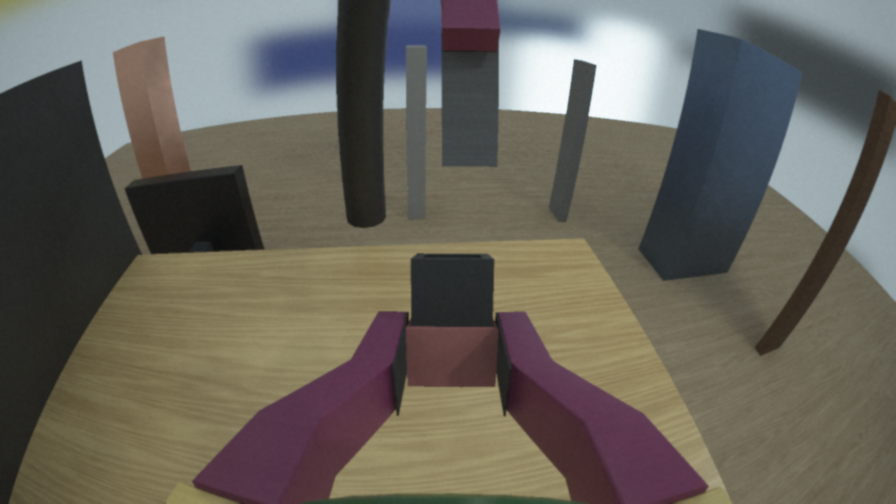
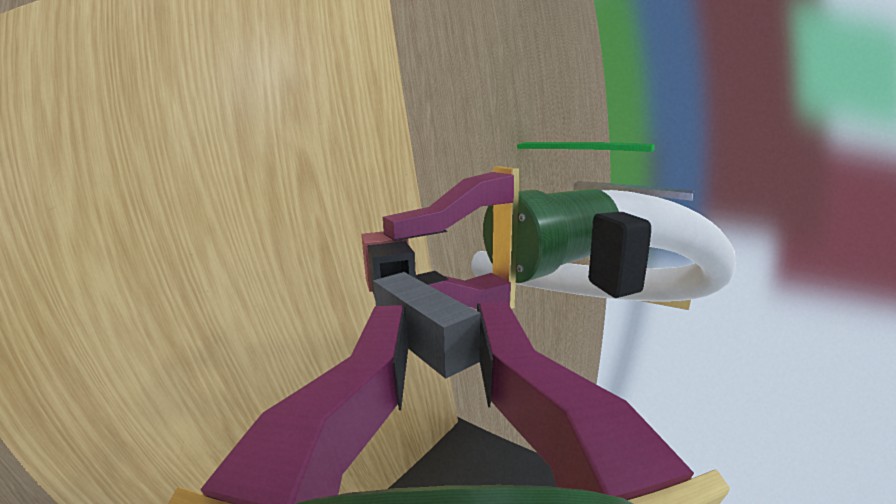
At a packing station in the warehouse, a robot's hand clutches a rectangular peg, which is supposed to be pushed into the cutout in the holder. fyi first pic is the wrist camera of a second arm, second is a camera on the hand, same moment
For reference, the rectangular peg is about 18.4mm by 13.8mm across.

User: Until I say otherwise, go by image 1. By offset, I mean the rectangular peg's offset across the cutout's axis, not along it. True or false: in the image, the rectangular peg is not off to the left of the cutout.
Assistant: True
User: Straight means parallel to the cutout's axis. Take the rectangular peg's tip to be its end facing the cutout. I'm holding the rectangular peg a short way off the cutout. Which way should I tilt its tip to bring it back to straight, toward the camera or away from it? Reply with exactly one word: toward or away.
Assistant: toward
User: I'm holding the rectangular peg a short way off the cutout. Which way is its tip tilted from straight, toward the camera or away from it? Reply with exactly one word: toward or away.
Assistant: away
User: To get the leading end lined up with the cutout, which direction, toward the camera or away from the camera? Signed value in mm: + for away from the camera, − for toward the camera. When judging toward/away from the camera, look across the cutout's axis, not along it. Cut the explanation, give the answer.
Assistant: -7.4
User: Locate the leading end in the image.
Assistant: (468, 163)
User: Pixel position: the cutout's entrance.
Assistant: (452, 255)
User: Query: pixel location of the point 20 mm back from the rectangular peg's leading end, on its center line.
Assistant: (469, 106)
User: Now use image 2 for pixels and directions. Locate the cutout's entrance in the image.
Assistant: (395, 279)
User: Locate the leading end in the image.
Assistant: (390, 297)
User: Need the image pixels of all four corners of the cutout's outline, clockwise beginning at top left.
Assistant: (379, 263), (408, 259), (410, 295), (382, 298)
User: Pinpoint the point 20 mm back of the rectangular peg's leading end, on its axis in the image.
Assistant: (418, 316)
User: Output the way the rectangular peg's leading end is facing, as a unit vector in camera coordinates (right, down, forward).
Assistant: [-0.60, -0.22, 0.77]
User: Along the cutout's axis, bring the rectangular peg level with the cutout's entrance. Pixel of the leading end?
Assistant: (379, 270)
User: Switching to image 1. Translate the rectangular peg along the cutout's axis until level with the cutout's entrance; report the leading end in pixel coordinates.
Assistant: (468, 254)
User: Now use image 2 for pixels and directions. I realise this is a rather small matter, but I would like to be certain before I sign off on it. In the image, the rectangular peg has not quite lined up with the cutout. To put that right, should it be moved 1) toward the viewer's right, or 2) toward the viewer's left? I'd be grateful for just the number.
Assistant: 1
